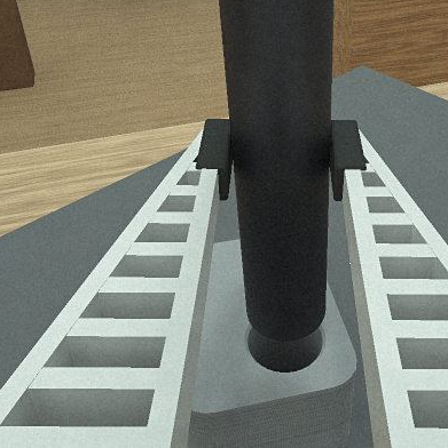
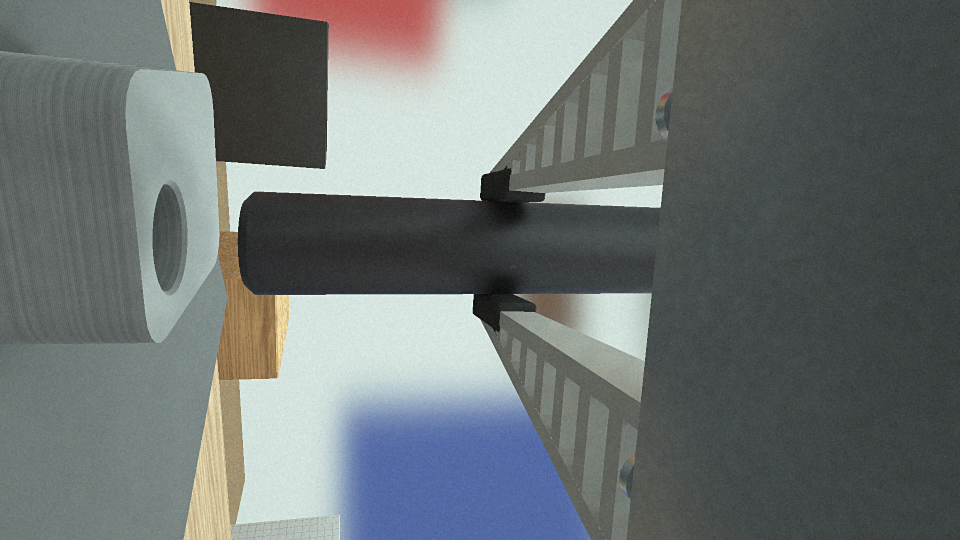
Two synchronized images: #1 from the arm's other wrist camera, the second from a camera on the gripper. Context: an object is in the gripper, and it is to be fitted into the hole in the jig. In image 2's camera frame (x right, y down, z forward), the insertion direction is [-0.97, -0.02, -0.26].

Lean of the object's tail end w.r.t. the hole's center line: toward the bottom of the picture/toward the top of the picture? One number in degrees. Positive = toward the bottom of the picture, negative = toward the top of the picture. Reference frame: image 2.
-1

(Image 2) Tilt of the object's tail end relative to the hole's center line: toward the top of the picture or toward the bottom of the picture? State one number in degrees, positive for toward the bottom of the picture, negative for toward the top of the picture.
-1

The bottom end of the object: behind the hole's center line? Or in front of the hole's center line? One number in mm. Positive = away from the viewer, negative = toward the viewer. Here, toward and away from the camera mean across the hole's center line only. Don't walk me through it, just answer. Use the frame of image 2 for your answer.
-3.3

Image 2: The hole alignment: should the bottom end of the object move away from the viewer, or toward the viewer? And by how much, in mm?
away, 3.3 mm

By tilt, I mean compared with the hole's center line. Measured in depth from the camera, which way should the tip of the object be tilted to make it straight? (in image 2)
Toward the camera

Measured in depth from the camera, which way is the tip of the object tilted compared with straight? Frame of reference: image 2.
Away from the camera
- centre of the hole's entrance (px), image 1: (285, 338)
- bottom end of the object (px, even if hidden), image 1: (286, 312)
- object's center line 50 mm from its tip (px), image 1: (282, 181)
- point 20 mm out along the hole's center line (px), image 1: (285, 294)
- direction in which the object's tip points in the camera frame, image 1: [0.02, 0.82, 0.58]
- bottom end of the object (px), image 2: (246, 243)
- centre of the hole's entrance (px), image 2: (171, 238)
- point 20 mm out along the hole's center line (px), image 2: (266, 241)
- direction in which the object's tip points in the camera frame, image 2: [-0.97, 0.00, -0.23]
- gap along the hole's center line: 16.1 mm
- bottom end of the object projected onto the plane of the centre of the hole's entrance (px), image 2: (167, 240)
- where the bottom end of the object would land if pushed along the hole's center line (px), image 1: (286, 346)

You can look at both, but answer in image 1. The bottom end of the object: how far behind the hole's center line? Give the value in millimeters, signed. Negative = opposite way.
-3.4
